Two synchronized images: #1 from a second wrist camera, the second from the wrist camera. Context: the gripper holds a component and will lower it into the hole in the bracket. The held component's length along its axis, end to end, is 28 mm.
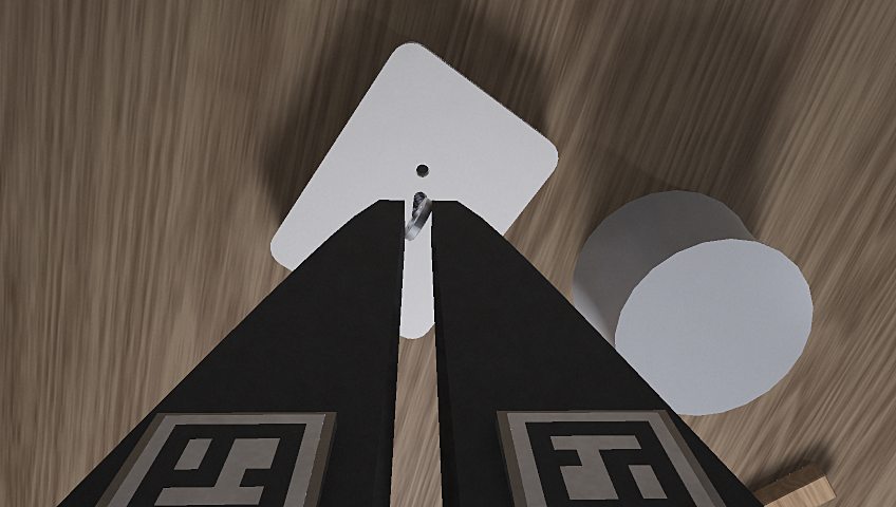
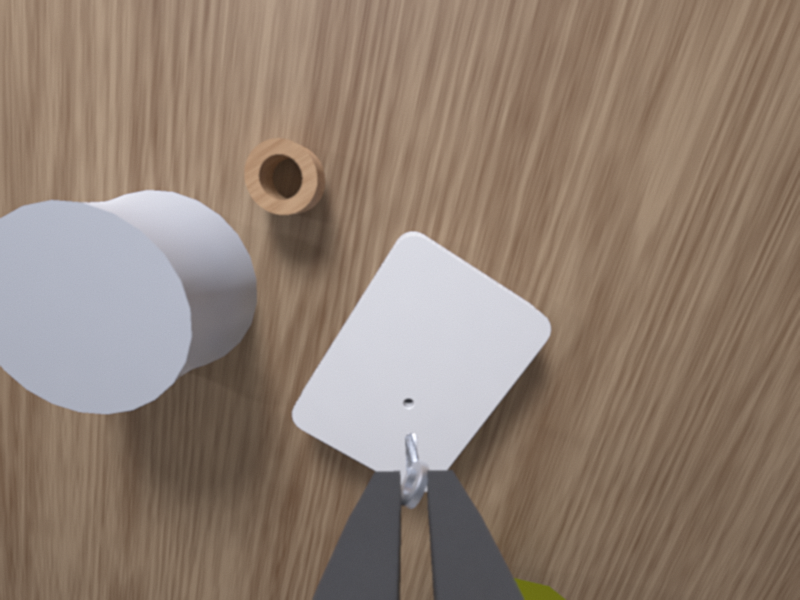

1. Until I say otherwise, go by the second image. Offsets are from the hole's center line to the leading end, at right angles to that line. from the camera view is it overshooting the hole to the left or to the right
to the right
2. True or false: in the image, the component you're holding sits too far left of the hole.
False
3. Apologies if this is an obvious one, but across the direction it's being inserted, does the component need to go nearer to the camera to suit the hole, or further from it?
further
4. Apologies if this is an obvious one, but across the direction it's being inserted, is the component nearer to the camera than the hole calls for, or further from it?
nearer
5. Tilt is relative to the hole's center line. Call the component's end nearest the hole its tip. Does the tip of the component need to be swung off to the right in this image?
Yes.
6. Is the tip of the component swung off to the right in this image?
No.
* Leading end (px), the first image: (420, 197)
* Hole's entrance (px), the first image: (422, 170)
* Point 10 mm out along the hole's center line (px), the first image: (422, 177)
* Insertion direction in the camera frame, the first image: [-0.04, -0.36, 0.93]
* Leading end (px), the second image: (410, 438)
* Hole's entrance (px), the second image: (408, 403)
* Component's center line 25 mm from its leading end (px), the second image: (414, 491)
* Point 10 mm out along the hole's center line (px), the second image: (408, 416)
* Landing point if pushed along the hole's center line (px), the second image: (410, 398)
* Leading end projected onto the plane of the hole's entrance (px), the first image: (420, 176)
